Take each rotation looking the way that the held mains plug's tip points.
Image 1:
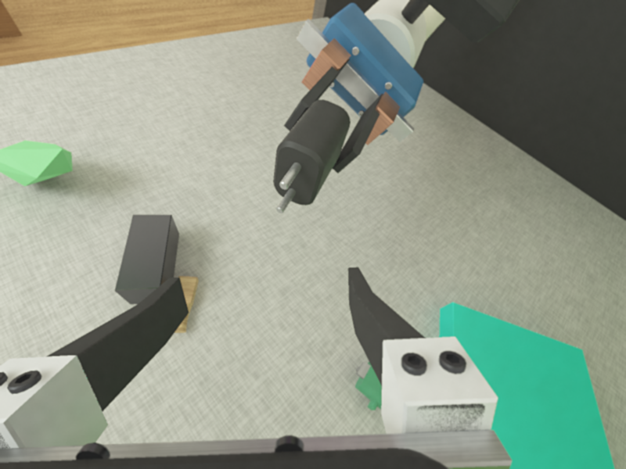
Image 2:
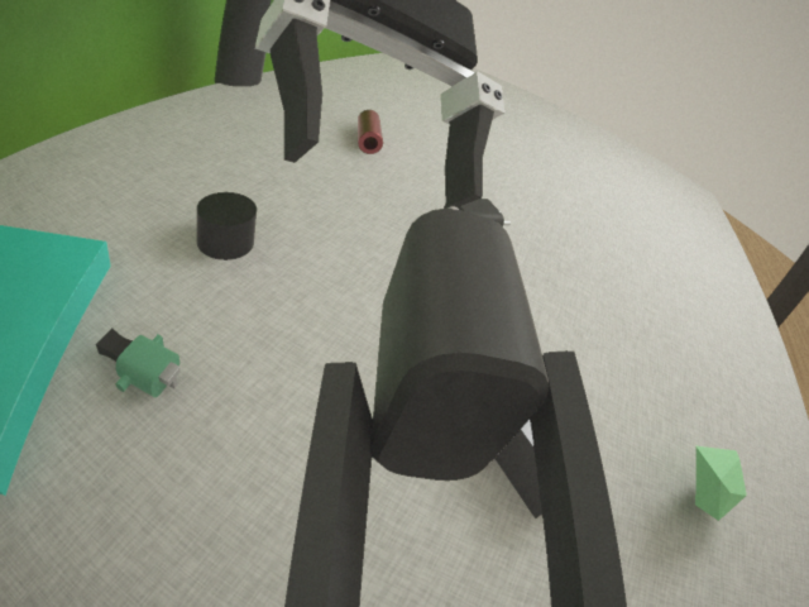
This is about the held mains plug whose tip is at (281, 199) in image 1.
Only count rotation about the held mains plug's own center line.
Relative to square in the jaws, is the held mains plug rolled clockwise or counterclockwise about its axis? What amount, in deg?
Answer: 22° clockwise
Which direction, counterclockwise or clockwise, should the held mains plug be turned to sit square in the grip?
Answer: counterclockwise
